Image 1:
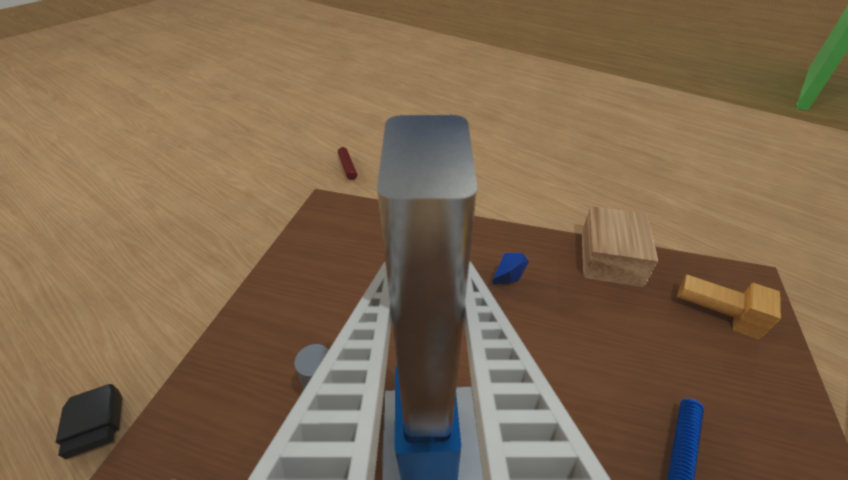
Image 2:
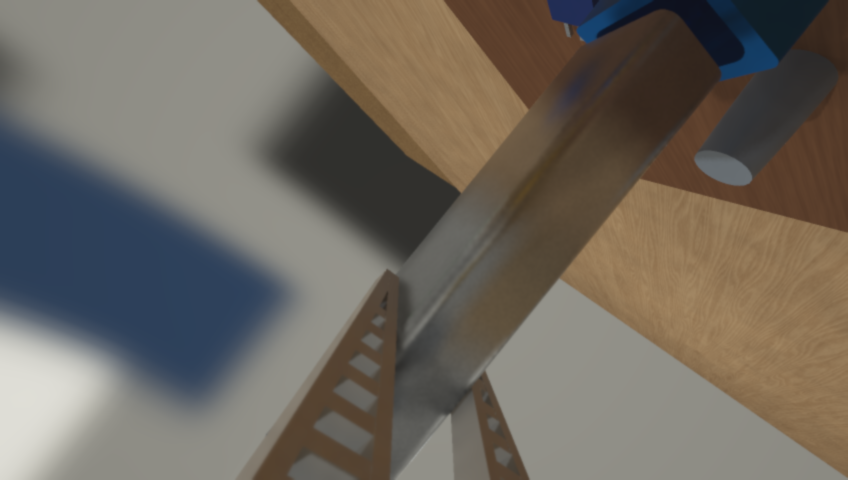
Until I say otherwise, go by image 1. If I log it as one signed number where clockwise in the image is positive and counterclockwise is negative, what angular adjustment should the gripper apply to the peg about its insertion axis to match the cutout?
-2°
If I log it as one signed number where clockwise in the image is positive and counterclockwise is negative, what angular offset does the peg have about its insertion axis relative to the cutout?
2°
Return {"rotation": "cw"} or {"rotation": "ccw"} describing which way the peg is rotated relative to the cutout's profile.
{"rotation": "cw"}
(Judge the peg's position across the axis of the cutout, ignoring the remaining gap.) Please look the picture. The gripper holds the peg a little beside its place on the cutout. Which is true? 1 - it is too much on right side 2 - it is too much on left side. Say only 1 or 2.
1
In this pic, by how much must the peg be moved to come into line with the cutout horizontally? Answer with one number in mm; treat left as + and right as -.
+1.1 mm
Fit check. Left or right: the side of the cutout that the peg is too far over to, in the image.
Right
